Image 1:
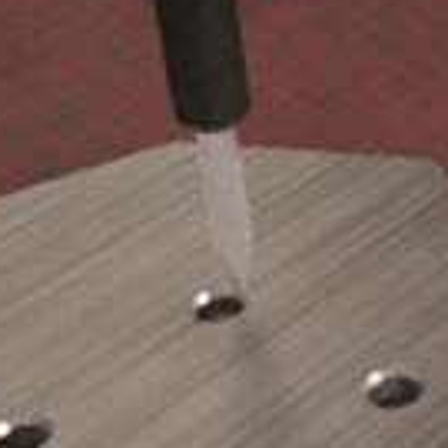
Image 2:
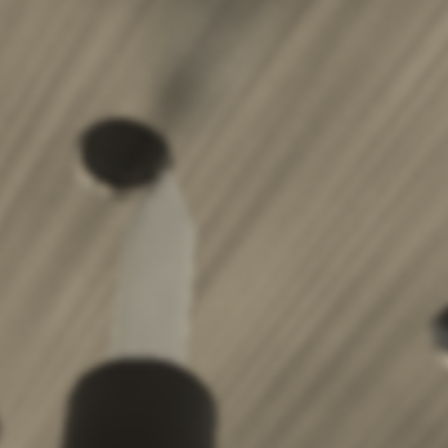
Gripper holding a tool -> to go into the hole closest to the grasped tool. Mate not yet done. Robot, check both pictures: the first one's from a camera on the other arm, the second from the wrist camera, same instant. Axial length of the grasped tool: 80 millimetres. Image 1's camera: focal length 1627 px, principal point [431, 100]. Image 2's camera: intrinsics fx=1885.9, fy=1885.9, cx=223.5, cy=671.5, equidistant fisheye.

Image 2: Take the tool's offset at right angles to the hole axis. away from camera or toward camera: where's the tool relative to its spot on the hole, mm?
toward camera, 1.1 mm

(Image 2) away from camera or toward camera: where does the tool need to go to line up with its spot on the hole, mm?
away from camera, 1.1 mm

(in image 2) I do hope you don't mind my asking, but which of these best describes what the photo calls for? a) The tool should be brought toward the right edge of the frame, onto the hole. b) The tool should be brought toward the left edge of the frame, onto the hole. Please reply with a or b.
b

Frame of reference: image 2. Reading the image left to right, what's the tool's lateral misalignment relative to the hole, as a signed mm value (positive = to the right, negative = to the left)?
+3.7 mm
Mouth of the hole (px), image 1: [217, 306]
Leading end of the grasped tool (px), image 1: [241, 291]
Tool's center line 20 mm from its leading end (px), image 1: [221, 169]
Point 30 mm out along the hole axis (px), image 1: [178, 120]
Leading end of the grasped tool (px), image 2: [166, 173]
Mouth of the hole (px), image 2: [121, 160]
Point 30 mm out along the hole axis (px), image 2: [73, 400]
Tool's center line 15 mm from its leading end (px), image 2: [154, 286]
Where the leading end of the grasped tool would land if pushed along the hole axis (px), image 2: [168, 157]
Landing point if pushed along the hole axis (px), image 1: [244, 305]
